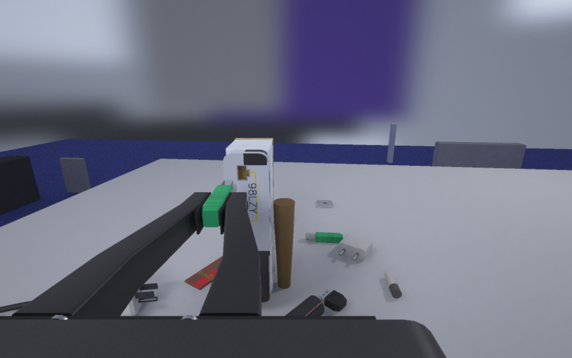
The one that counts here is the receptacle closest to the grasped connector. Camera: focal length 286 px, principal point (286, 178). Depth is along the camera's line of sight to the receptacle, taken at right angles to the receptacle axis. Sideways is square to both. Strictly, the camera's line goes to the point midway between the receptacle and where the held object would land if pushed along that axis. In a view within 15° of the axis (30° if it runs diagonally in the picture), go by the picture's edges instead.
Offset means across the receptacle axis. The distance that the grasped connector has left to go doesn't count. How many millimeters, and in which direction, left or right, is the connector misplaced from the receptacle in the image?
3.5 mm, left
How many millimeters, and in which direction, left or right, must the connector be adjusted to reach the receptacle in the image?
3.5 mm, right
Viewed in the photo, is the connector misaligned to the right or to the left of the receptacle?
Left
